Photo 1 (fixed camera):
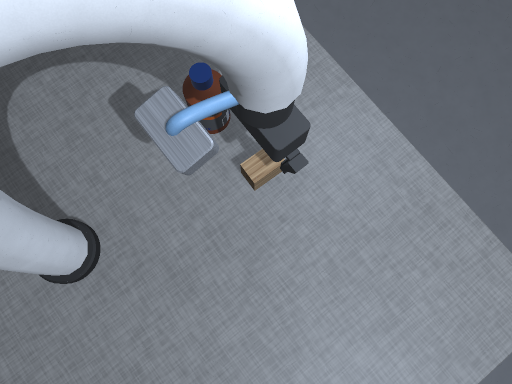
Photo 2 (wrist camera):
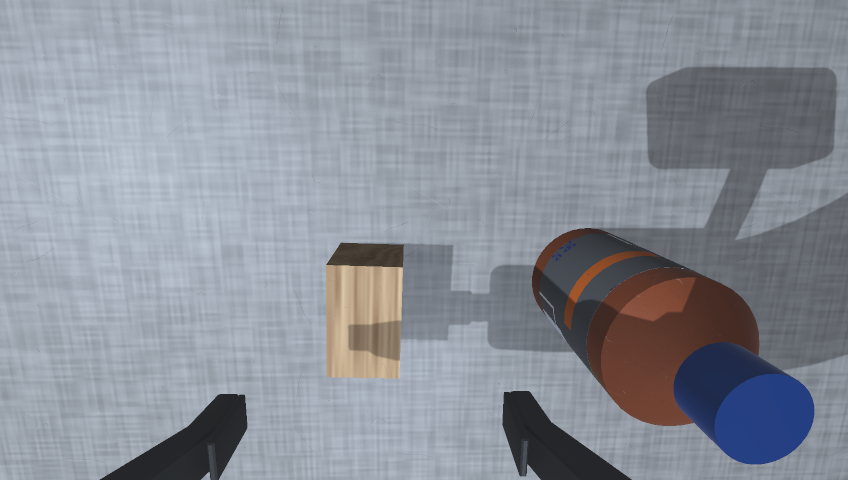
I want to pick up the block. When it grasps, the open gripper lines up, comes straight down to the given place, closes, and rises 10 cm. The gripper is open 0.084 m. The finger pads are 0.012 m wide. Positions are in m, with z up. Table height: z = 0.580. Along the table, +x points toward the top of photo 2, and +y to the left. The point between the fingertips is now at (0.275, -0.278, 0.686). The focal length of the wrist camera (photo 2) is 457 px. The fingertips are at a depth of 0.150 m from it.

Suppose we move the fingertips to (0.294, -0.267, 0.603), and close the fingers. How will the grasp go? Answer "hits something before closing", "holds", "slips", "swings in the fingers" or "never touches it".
holds

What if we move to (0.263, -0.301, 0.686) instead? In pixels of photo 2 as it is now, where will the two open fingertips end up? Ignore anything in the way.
(318, 443) and (566, 440)

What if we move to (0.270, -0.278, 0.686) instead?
(248, 424) and (502, 421)

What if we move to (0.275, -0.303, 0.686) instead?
(324, 409) and (577, 406)

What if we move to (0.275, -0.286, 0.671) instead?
(282, 386) and (514, 384)

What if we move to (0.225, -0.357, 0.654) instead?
(470, 470) and (664, 467)

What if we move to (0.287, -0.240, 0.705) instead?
(78, 414) and (383, 411)

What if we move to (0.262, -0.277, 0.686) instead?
(245, 447) and (496, 443)

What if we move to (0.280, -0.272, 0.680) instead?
(232, 388) and (481, 386)
